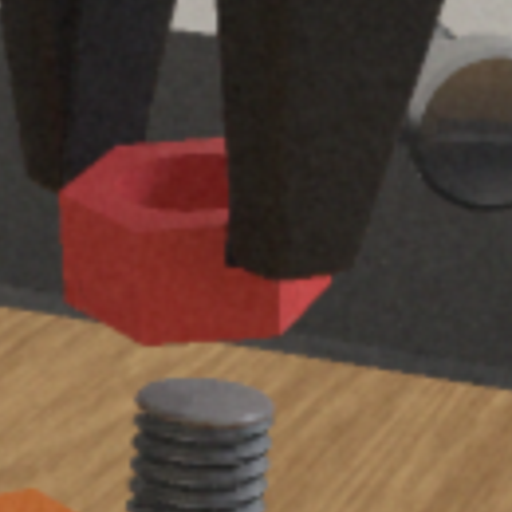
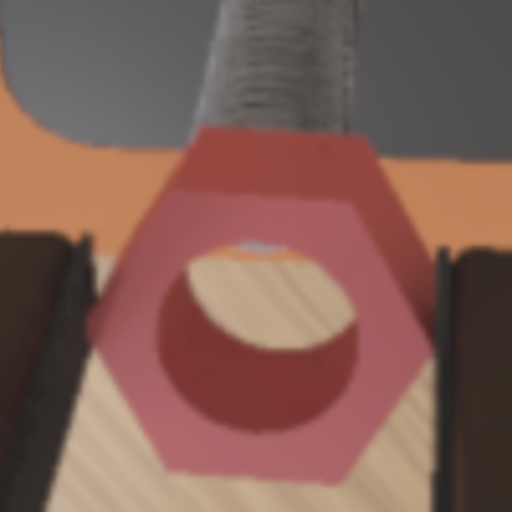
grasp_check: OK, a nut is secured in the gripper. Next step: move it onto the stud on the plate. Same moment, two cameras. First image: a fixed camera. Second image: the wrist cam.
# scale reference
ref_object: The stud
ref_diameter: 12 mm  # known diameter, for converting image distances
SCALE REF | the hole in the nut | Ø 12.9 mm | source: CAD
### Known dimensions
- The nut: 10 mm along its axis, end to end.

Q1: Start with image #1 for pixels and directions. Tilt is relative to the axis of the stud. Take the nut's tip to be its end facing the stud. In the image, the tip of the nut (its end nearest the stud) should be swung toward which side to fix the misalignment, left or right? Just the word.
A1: left

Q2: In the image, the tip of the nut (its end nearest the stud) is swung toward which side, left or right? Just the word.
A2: right

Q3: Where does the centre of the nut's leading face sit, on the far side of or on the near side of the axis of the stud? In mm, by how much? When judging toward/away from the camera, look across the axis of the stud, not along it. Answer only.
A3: 1.6 mm to the far side

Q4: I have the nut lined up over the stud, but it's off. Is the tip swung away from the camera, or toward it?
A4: Away from the camera.

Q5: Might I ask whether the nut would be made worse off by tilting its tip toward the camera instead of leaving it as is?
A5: No
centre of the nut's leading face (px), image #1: (197, 295)
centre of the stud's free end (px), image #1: (205, 397)
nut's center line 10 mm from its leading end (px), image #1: (194, 184)
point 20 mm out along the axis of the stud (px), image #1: (226, 164)
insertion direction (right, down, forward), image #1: [-0.04, 0.95, 0.32]
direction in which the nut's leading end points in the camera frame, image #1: [0.09, 0.89, 0.44]
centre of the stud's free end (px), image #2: (261, 189)
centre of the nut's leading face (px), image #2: (280, 262)
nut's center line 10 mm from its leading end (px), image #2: (257, 338)
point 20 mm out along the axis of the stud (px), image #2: (229, 382)
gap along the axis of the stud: 8.3 mm
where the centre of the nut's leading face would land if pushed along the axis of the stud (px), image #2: (290, 189)
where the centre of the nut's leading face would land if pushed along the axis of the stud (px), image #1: (189, 389)

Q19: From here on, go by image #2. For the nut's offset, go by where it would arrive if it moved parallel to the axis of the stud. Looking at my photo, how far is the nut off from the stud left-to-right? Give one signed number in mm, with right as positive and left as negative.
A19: +2.1 mm
